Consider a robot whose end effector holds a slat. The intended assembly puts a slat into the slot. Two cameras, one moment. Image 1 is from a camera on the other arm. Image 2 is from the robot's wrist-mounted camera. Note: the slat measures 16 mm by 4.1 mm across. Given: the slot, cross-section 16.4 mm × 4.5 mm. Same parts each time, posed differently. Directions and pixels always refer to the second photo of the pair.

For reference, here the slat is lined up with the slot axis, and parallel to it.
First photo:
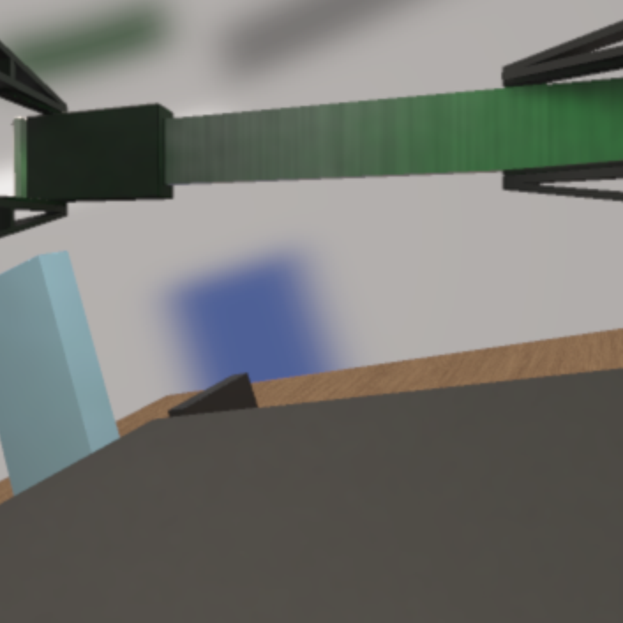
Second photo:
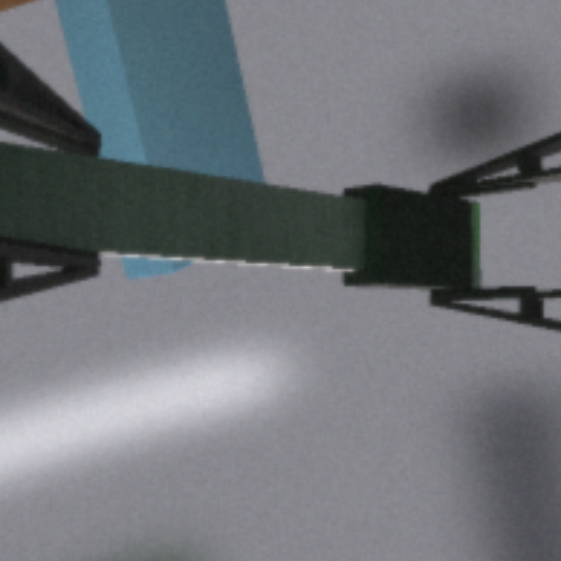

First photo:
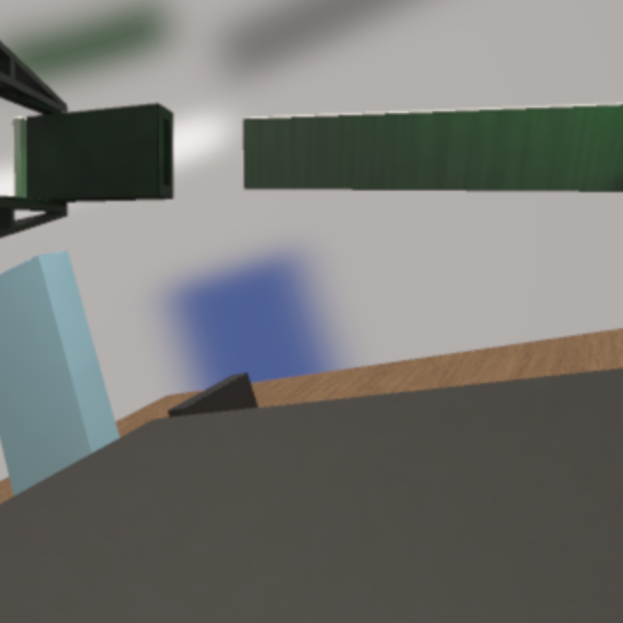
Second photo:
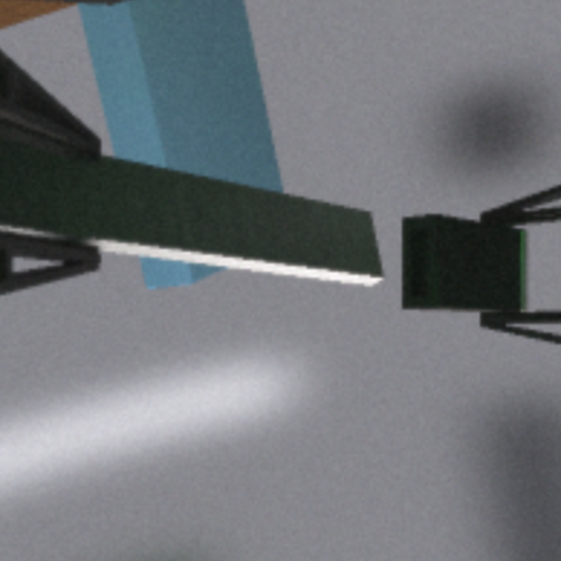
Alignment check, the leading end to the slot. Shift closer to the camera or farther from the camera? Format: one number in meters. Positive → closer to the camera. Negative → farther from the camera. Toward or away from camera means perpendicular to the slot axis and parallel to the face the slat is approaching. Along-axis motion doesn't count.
-0.0017
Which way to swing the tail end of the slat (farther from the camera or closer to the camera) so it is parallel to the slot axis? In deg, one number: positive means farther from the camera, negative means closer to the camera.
-2
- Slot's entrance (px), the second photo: (418, 262)
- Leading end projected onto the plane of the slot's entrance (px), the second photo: (425, 254)

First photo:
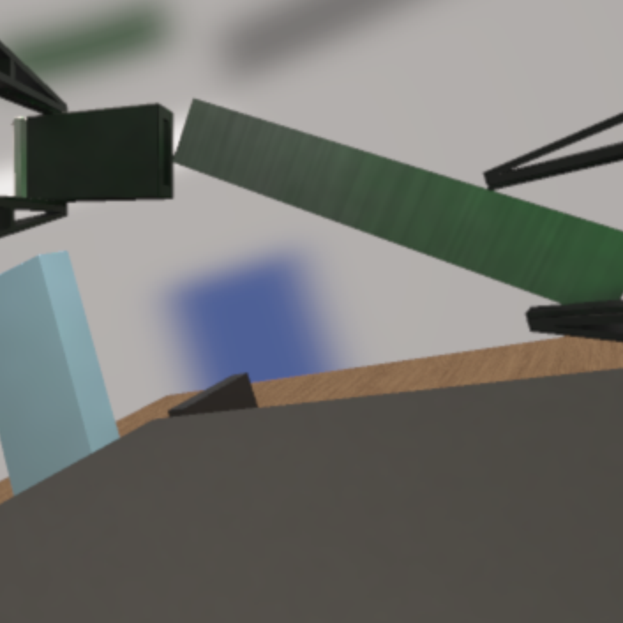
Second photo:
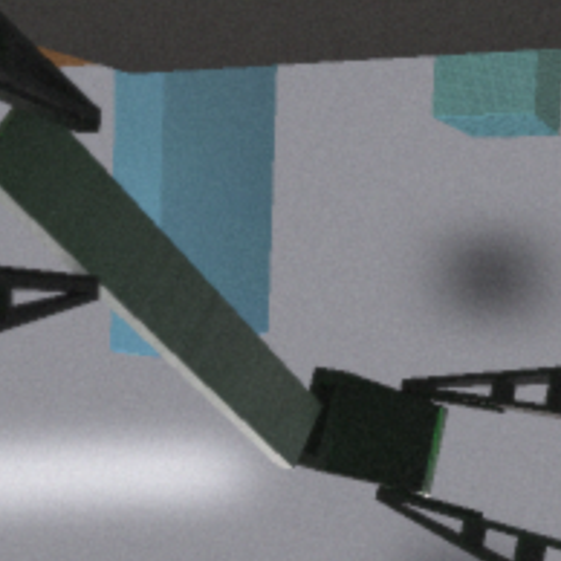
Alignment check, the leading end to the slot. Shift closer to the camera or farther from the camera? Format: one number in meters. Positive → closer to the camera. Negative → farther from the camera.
-0.0006
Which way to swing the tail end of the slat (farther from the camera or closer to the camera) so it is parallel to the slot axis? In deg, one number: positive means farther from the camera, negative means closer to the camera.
0
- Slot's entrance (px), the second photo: (319, 418)
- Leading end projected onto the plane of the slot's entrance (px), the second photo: (315, 439)

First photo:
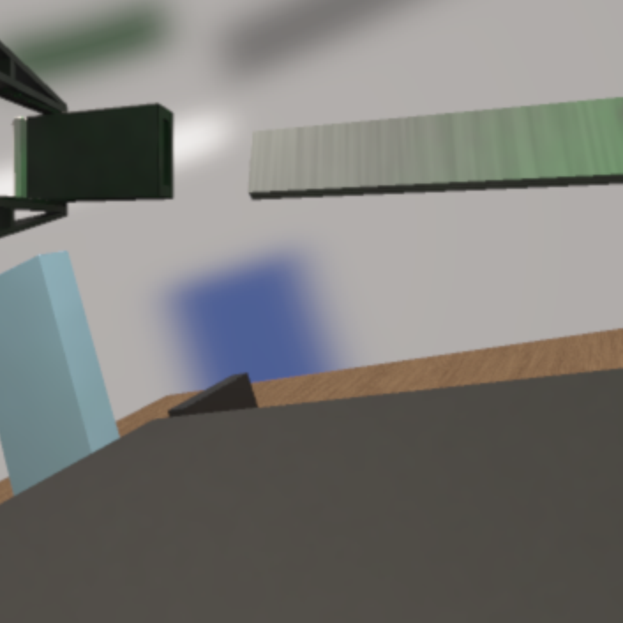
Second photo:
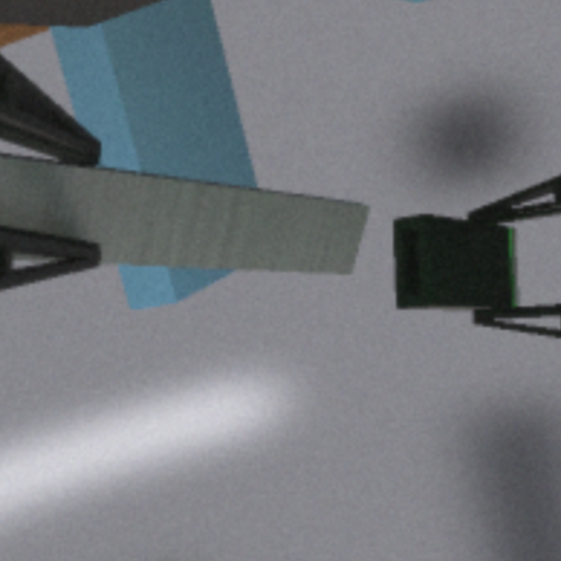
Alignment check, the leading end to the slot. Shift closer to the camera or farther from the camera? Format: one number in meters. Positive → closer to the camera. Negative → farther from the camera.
+0.0007
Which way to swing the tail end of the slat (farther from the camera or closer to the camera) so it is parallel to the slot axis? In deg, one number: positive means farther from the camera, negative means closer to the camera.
+1
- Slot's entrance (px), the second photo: (411, 261)
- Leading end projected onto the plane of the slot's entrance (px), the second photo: (410, 244)

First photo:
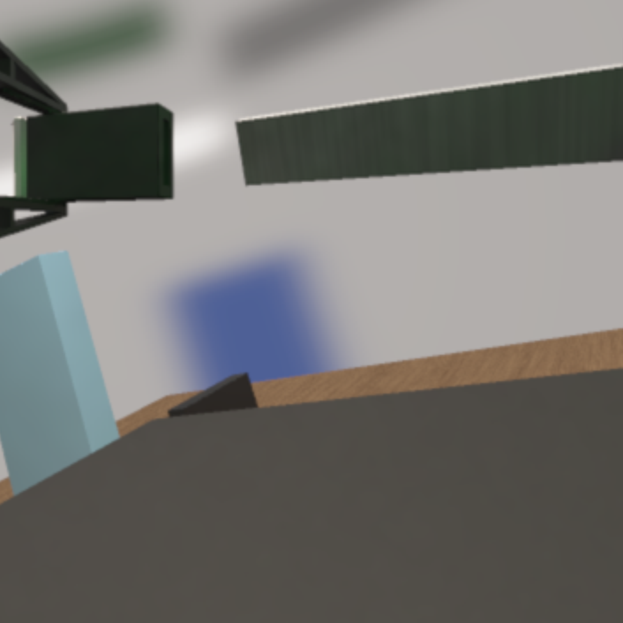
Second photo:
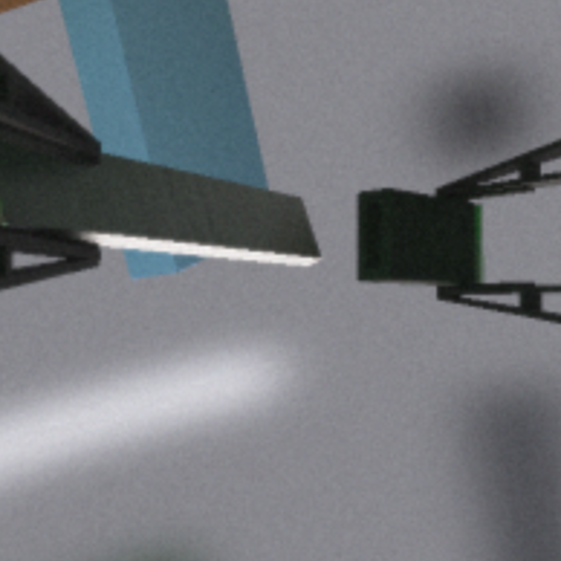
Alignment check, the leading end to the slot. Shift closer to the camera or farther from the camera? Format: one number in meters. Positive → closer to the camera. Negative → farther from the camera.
+0.0063
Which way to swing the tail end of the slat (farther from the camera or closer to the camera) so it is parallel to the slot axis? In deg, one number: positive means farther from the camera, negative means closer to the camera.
+12
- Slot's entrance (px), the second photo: (373, 235)
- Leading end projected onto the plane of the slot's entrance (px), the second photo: (353, 236)

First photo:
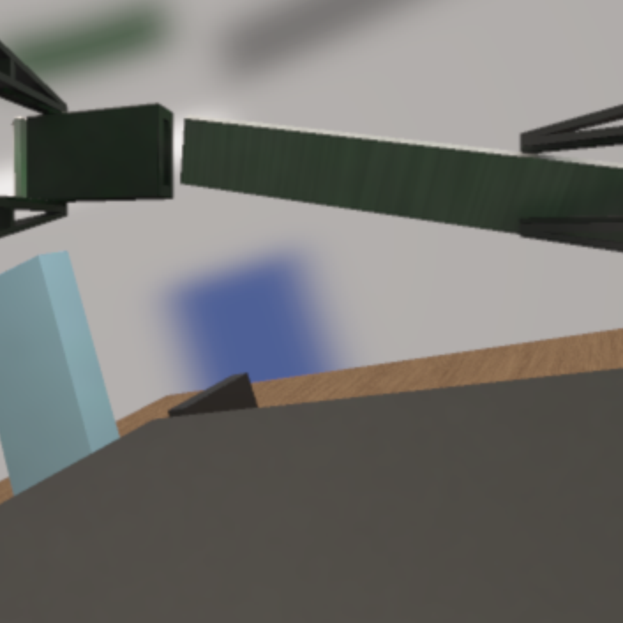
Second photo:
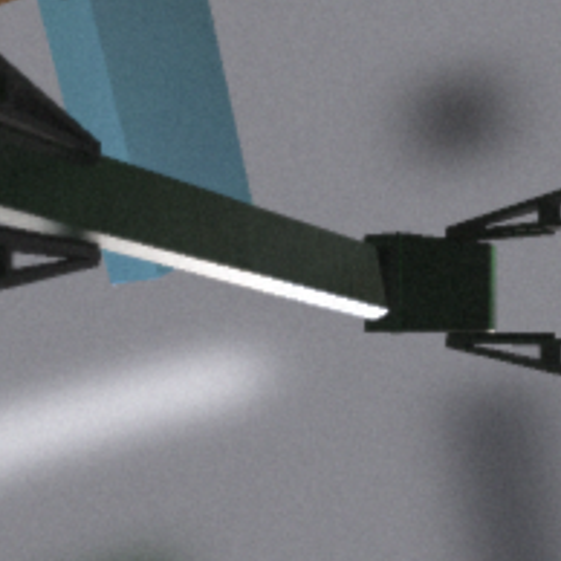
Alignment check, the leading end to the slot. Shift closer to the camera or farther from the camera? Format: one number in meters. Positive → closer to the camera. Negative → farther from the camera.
-0.0024
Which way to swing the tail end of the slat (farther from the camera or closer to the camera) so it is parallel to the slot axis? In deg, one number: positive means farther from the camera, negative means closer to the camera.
-7
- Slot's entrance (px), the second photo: (381, 283)
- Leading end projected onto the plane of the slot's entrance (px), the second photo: (390, 282)
